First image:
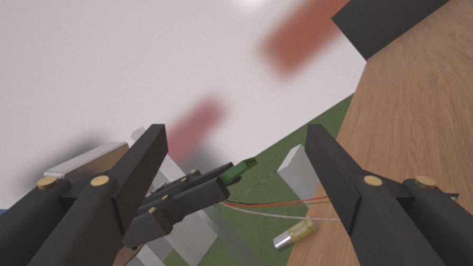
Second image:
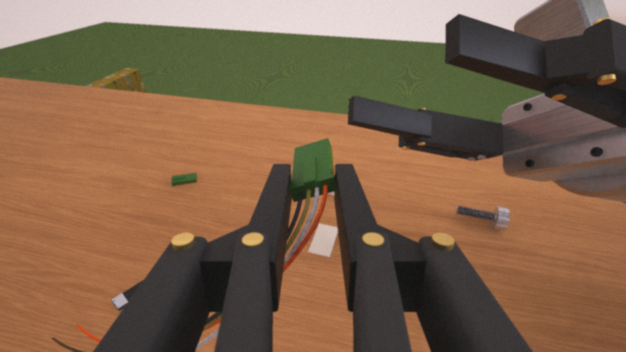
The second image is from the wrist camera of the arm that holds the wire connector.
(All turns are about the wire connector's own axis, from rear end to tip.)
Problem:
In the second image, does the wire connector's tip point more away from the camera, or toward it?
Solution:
away
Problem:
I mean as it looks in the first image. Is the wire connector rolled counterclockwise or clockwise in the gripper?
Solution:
clockwise
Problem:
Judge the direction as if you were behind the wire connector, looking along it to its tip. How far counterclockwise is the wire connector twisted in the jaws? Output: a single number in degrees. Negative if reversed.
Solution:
+19
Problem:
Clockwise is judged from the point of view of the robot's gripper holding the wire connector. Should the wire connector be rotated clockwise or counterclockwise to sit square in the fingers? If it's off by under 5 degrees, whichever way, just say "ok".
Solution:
clockwise
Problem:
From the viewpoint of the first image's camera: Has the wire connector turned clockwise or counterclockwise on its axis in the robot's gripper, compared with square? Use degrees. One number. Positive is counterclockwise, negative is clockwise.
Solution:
-19
